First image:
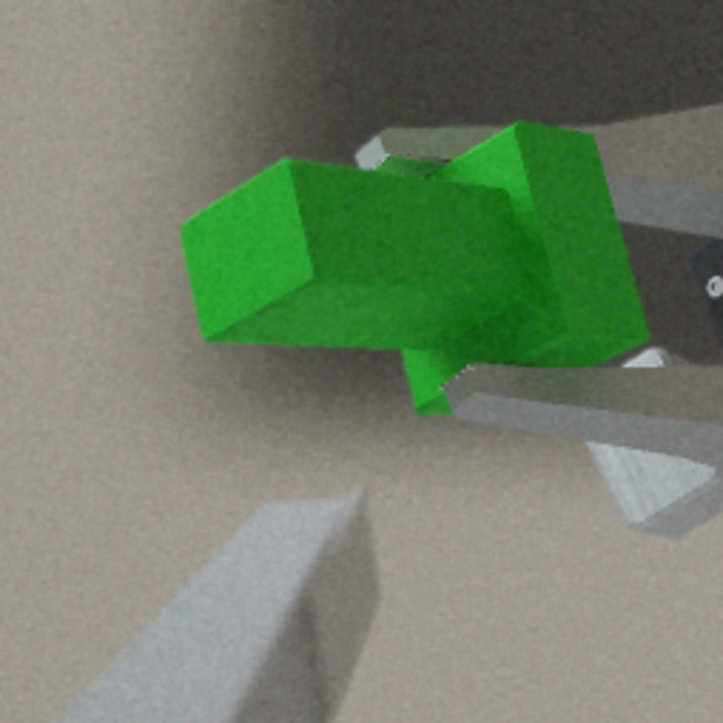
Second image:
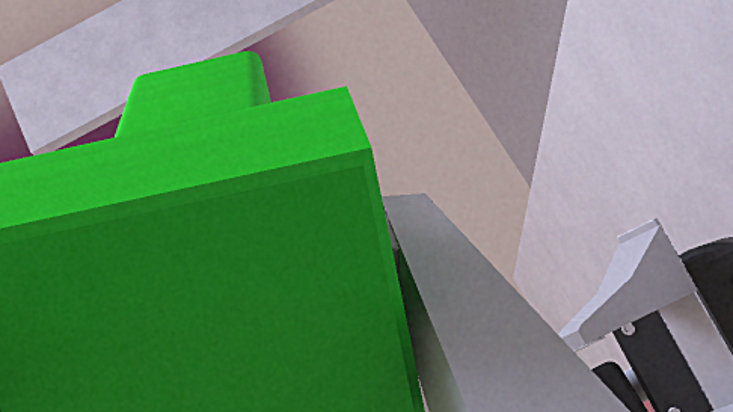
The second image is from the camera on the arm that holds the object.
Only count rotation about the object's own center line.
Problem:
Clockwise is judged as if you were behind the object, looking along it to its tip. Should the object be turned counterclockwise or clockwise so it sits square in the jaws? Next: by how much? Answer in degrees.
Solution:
8.7° clockwise
